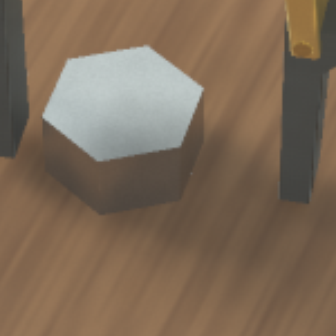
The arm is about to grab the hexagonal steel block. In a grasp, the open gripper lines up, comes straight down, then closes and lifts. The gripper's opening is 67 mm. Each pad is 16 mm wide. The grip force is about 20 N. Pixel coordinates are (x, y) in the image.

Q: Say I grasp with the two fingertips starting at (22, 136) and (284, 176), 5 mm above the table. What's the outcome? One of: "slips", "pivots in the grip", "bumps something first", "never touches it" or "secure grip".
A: secure grip
